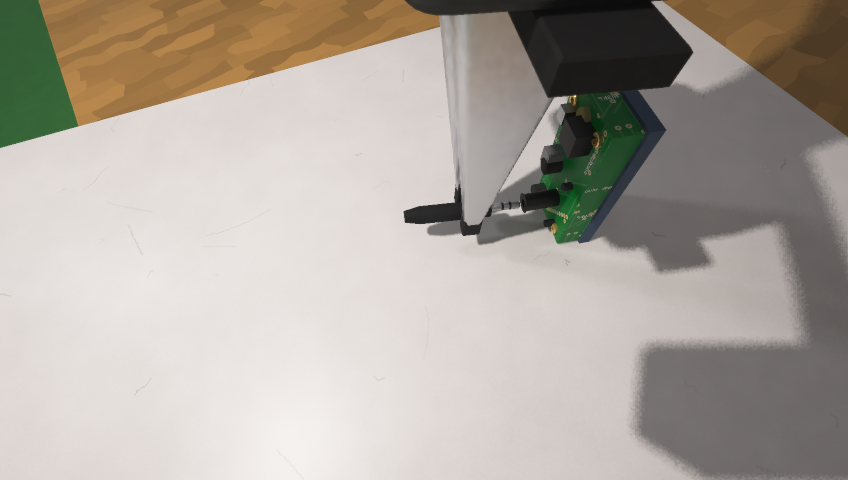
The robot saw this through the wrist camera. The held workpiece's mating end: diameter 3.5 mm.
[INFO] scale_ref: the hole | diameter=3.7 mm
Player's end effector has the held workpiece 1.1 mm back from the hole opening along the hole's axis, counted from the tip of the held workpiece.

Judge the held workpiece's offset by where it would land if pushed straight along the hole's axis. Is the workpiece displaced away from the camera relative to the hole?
Yes

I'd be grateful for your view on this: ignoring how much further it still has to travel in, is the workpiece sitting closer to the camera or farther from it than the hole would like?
farther

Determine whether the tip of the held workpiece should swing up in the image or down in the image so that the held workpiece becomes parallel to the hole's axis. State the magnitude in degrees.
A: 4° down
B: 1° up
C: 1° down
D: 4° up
D
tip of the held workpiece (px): [519, 204]
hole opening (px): [523, 202]
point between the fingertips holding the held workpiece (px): [466, 215]
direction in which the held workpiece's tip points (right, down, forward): [0.99, -0.11, 0.06]
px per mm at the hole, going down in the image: 2.2
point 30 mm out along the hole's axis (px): [457, 214]
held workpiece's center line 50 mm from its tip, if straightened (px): [411, 223]
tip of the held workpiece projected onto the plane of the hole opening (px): [521, 204]
